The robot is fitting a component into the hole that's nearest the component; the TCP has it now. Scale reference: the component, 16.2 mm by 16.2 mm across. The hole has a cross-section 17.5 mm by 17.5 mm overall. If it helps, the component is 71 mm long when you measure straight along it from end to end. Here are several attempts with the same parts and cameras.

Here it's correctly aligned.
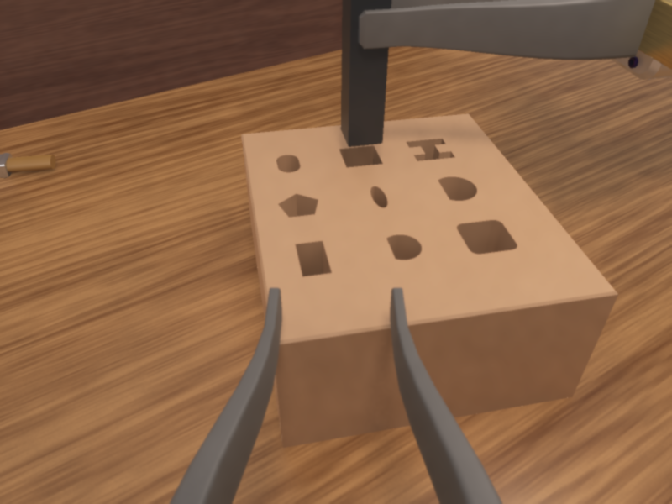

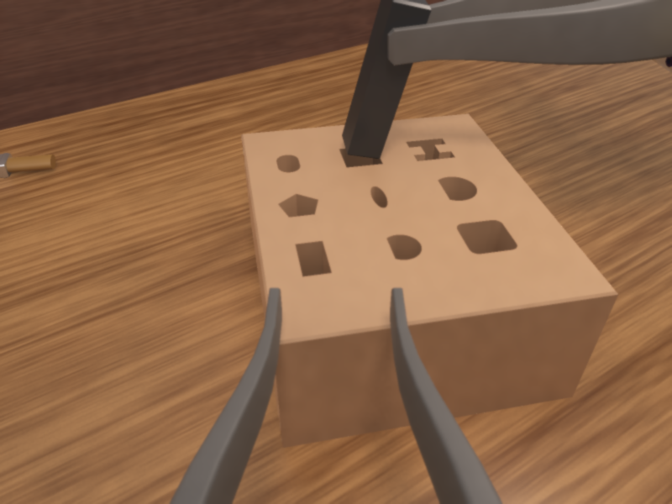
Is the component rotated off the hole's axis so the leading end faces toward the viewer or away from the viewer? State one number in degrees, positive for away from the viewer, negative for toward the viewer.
0

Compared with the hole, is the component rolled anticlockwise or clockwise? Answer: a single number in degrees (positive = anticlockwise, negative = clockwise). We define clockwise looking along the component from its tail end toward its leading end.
-3

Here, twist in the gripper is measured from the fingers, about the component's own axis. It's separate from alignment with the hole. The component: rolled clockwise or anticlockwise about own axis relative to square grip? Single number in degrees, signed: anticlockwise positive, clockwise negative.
0

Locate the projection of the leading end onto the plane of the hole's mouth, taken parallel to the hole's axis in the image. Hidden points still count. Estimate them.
(359, 154)

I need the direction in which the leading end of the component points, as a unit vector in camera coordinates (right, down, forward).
[-0.24, 0.73, 0.64]

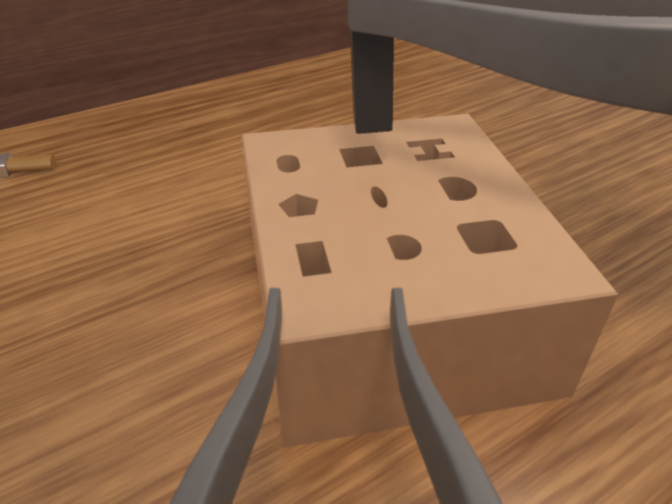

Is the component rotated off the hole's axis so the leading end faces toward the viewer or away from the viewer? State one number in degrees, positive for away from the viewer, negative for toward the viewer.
+2

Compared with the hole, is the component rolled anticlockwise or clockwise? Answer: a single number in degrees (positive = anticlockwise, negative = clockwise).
-8

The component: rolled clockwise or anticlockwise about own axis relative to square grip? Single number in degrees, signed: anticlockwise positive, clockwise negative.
+25

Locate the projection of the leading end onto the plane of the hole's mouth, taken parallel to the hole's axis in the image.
(370, 162)

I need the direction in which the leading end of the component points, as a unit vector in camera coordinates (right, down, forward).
[0.05, 0.74, 0.67]

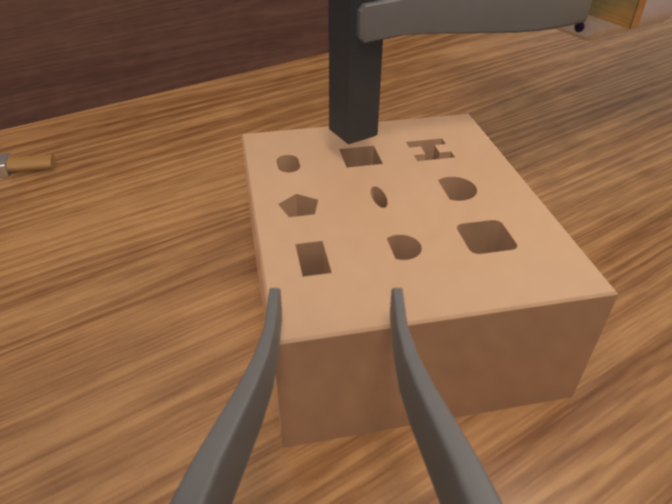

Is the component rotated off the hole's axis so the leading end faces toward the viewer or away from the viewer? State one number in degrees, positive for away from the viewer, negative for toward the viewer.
0

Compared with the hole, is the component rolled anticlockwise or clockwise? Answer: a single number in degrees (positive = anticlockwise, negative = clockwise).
+20

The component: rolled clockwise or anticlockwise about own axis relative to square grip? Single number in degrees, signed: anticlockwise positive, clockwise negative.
+1

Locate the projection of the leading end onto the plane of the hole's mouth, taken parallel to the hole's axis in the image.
(352, 158)

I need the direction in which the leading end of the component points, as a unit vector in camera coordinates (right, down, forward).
[0.00, 0.77, 0.64]

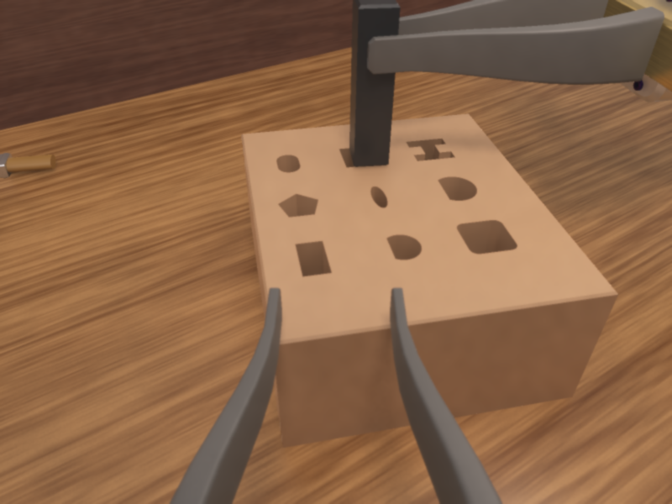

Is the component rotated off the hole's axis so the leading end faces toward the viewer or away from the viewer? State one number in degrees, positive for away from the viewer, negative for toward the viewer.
0

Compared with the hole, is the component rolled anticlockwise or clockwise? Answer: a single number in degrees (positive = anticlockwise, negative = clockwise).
-5

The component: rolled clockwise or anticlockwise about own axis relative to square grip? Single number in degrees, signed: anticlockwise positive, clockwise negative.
-5

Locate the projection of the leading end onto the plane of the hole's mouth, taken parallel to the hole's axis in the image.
(368, 160)

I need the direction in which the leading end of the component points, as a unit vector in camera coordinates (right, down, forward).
[-0.01, 0.77, 0.64]

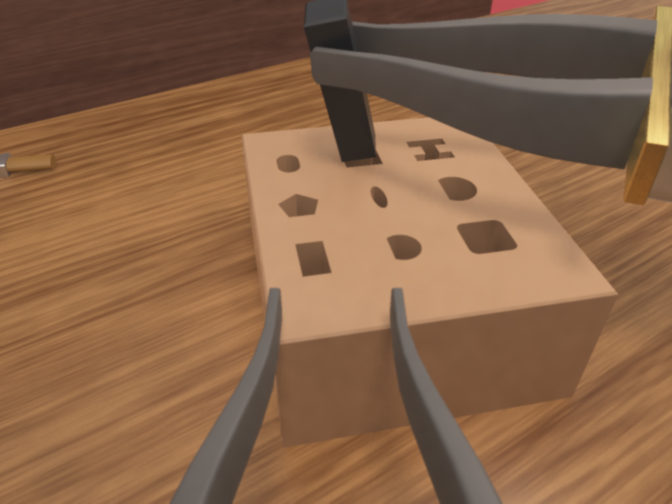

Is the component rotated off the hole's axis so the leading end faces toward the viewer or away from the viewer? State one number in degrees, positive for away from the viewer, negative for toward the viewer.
+13

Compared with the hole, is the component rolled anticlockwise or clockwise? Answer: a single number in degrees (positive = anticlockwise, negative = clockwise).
-13

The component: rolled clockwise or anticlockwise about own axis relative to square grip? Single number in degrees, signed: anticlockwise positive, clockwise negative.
+21

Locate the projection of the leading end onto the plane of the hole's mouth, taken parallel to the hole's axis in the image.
(358, 158)

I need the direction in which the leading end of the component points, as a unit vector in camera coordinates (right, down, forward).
[0.21, 0.59, 0.78]

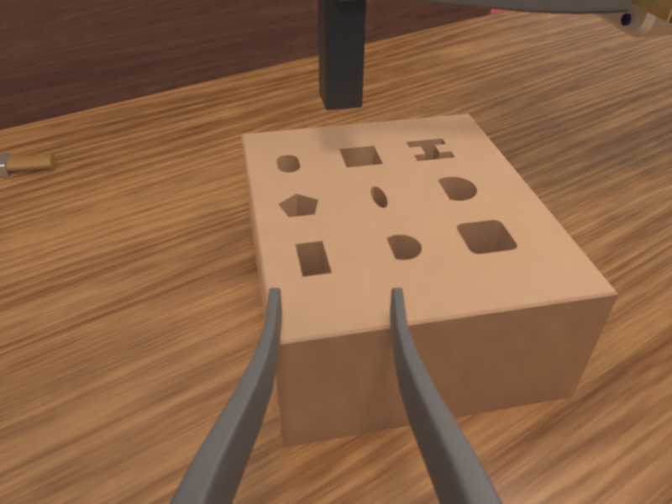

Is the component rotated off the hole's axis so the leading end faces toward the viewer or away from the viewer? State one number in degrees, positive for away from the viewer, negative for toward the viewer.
0

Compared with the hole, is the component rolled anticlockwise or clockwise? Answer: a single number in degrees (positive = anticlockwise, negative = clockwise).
0

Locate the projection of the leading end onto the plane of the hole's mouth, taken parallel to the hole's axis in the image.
(339, 157)

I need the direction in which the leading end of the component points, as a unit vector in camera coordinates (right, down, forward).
[0.00, 0.77, 0.64]

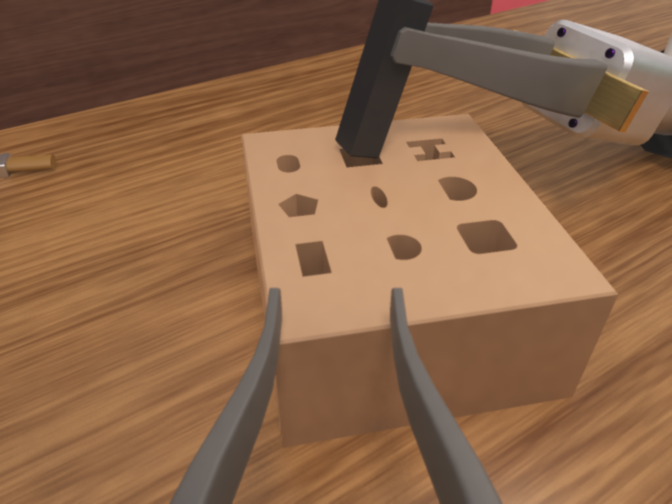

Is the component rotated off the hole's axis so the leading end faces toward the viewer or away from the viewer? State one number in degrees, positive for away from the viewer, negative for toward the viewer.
-9

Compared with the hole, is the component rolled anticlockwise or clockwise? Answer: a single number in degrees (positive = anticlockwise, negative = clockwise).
+15

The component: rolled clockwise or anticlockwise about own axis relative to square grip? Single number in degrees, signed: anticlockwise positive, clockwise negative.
0

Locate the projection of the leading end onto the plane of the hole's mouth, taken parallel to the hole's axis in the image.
(356, 155)

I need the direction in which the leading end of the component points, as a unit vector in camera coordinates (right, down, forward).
[-0.29, 0.82, 0.50]
